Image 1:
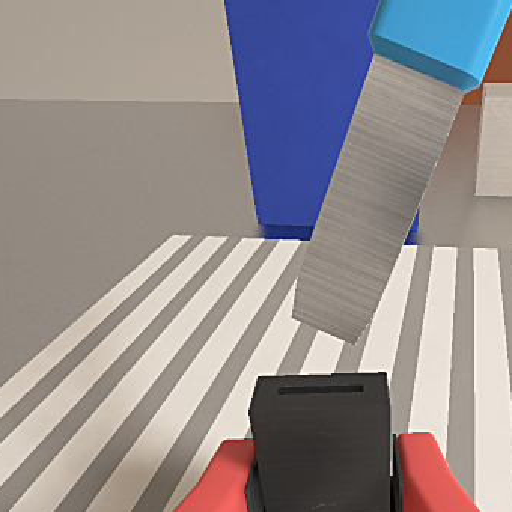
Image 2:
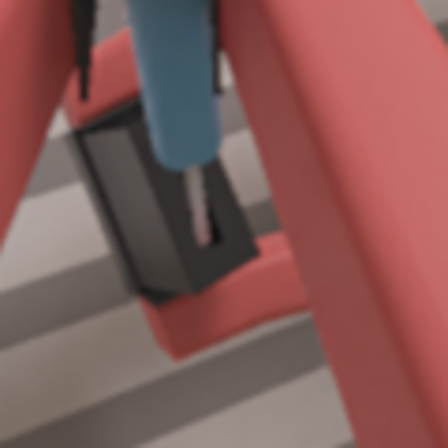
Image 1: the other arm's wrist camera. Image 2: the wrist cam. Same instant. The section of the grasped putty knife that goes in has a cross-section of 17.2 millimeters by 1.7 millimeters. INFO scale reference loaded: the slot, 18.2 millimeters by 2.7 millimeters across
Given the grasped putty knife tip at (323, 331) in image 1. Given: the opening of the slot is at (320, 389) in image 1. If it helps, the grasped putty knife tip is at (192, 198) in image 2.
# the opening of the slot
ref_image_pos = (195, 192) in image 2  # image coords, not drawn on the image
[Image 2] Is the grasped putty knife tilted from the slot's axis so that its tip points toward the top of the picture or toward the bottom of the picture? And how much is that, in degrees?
Down, 15 degrees

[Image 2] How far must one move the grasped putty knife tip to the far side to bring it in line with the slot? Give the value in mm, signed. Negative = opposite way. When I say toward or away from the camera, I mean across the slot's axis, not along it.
4.3

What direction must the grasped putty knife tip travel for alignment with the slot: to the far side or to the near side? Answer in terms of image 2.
Far side

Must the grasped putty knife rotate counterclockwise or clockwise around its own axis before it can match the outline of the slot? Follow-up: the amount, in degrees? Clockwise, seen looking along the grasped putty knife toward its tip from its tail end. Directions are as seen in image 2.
Counterclockwise, 14 degrees

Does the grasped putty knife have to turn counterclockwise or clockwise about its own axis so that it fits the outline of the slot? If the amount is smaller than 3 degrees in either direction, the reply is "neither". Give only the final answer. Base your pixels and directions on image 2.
Counterclockwise

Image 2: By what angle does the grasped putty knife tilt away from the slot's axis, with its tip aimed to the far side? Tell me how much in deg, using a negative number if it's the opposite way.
21

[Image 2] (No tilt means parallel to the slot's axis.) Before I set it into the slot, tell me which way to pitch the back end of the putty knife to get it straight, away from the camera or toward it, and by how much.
Away from the camera by 21°
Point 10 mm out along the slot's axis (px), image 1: (317, 348)
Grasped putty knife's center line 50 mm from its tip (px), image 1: (419, 74)
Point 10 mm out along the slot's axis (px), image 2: (214, 192)
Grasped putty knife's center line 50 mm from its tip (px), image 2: (176, 91)
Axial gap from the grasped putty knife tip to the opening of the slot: 11.6 mm
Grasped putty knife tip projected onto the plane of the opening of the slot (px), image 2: (171, 198)
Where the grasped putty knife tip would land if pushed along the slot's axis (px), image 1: (326, 378)

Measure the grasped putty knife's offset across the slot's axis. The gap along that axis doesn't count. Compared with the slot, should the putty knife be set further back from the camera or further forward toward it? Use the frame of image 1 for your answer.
Further forward

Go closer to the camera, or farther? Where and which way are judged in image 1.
Closer.
